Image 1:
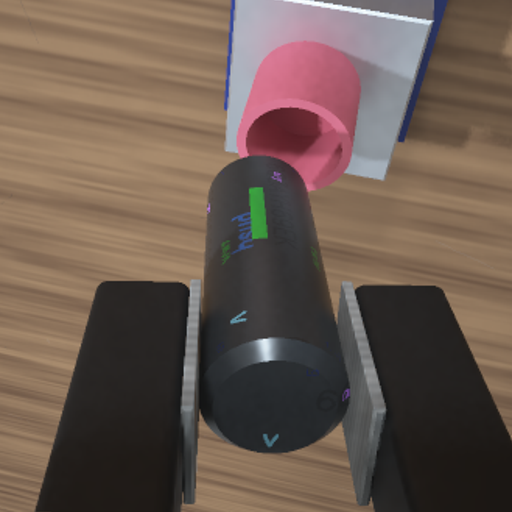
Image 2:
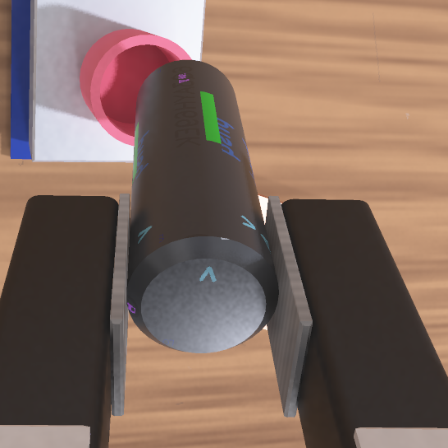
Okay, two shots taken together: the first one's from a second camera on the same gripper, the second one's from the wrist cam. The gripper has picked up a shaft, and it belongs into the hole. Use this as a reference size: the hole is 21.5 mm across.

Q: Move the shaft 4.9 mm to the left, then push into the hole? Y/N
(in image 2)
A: No. Swing the shaft's tail end 11.6° to the right and 16.5° toward the top of the picture, pivoting on its tip. Then make that move, and guide it straight in.
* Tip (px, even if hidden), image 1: (257, 197)
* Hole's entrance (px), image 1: (293, 147)
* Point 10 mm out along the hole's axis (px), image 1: (286, 177)
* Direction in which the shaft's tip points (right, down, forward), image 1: [-0.01, -0.52, 0.85]
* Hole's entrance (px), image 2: (146, 92)
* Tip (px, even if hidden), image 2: (185, 102)
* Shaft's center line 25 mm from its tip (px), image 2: (191, 164)
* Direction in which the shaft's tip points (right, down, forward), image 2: [-0.01, -0.52, 0.85]
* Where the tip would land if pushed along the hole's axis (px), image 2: (167, 90)
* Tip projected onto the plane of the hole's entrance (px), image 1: (271, 145)
